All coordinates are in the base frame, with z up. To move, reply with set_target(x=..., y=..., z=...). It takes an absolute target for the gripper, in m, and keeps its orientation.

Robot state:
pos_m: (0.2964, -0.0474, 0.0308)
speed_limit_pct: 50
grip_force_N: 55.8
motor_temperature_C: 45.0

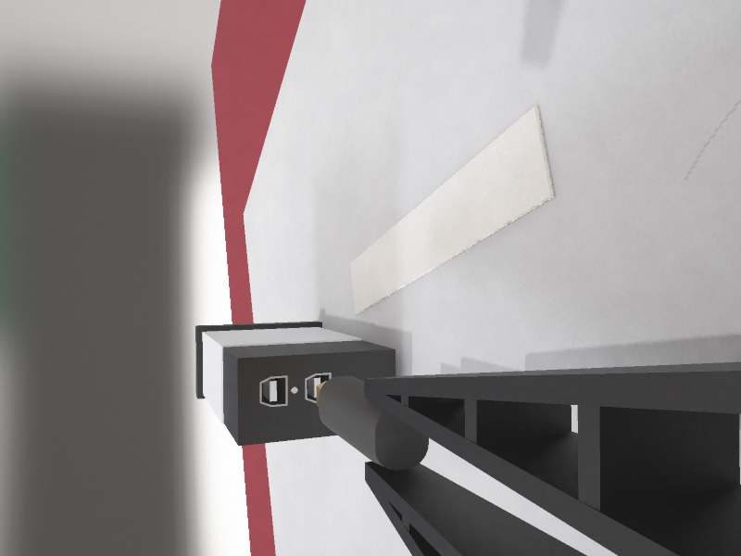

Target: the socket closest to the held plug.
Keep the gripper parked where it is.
set_target(x=0.2964, y=-0.0474, z=0.0308)
